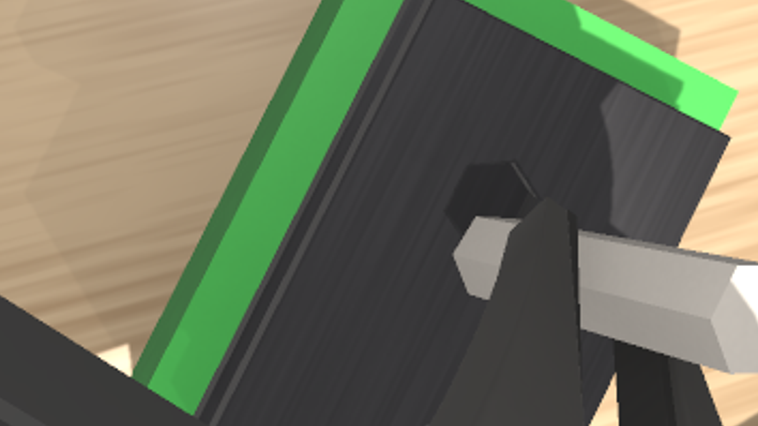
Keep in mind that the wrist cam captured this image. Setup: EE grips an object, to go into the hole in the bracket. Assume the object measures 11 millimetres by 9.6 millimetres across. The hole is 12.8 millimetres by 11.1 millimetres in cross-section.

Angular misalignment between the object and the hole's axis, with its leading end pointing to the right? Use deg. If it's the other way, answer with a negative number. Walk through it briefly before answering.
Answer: Leading end at [491, 255]
30 mm back along its center line: [632, 289]
If it were straight, that would be at [556, 338]
The difference has a component of 80.8 px to the right
At about 9.33 px/mm, that's 80.8 / 9.33 = 8.7 mm
Its rear end leans asin(8.7 / 30) = 17° that way, so its leading end points to the left
=> -17
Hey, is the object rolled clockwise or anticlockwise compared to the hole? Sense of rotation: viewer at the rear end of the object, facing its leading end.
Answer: clockwise
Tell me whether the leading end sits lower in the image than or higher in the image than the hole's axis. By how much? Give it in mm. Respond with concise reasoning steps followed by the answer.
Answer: Leading end at [491, 255], hole at [493, 205]
Gap along the axis ≈ 11.7 mm
Pushed straight in, it lands at [472, 231]
Its miss has a component of 24.9 px toward the bottom of the picture
Scale that way ≈ 7.21 px/mm
Offset = 24.9 / 7.21 = 3.5 mm
=> 3.5 mm lower
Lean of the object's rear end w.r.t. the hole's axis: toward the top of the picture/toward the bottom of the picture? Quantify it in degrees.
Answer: 7 deg up
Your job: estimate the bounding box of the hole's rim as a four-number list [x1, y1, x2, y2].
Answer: [449, 163, 536, 247]
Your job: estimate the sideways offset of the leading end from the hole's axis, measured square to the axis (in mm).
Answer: 4.5
